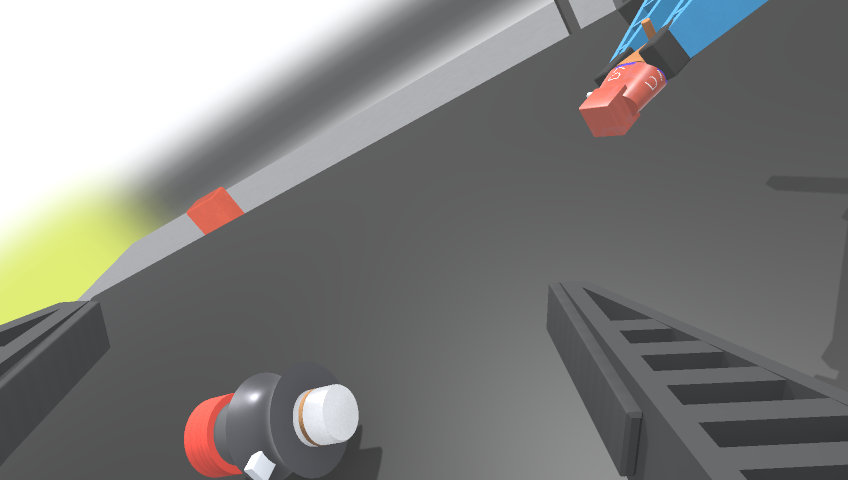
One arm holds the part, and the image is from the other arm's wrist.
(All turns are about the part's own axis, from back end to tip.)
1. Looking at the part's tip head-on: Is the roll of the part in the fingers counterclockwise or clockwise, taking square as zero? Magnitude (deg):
Clockwise, 17°

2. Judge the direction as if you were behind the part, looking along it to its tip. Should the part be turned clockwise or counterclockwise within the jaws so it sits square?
Clockwise
